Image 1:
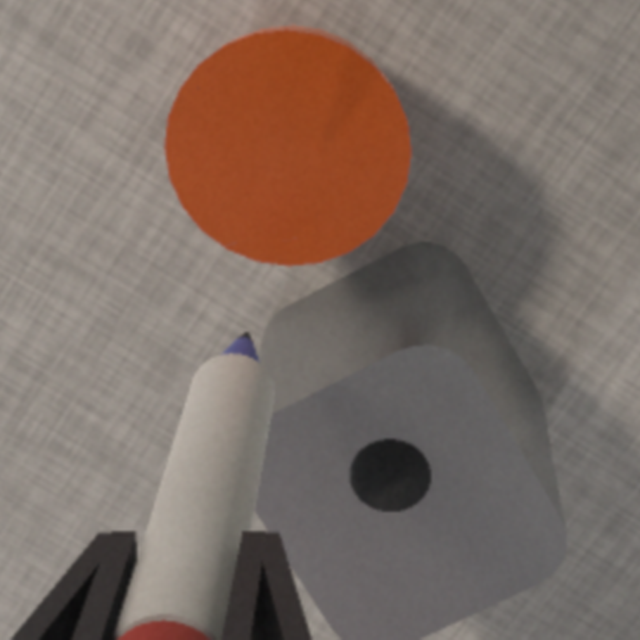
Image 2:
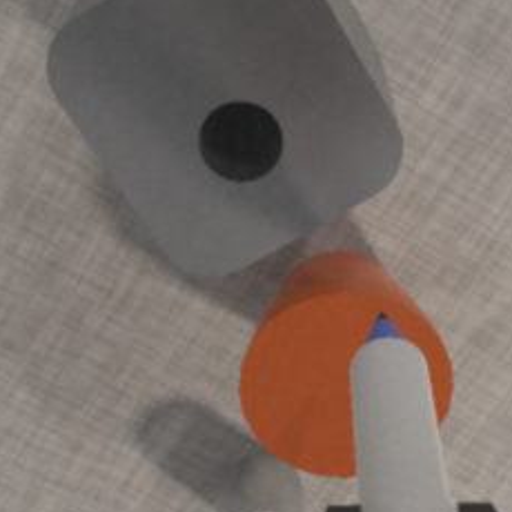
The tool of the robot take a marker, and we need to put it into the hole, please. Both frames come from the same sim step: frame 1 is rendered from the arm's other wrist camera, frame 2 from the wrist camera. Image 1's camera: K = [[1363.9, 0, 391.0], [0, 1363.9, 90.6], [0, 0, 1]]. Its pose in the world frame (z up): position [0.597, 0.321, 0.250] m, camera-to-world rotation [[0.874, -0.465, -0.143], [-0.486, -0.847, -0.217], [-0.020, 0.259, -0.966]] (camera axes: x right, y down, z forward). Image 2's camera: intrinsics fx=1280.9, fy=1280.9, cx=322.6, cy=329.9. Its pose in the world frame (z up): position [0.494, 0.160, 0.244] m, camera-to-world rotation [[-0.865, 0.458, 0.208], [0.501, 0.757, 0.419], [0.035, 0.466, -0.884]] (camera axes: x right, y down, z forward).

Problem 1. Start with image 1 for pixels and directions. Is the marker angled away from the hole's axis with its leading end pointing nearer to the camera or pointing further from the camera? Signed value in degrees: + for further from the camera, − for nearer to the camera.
0
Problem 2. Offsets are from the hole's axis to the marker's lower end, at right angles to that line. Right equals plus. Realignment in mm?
26.4 mm
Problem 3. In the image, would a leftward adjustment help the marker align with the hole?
No
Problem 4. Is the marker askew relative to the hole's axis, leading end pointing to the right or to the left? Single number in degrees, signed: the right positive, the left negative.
-1
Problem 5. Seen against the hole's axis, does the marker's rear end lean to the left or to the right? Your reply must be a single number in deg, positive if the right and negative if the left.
1
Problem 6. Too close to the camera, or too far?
Too close.
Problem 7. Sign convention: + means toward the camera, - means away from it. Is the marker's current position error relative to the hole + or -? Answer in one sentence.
The error is +.
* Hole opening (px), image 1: (390, 475)
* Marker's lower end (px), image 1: (246, 335)
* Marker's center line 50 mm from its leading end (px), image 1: (204, 511)
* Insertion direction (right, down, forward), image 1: [0.02, -0.26, 0.97]
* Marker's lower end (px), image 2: (381, 315)
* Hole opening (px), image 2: (240, 142)
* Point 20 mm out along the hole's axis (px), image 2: (237, 187)
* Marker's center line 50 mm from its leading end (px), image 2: (402, 486)
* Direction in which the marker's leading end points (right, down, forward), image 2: [-0.01, -0.47, 0.88]
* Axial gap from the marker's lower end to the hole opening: 0.70 cm
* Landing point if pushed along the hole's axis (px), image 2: (378, 296)
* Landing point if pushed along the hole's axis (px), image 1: (251, 316)
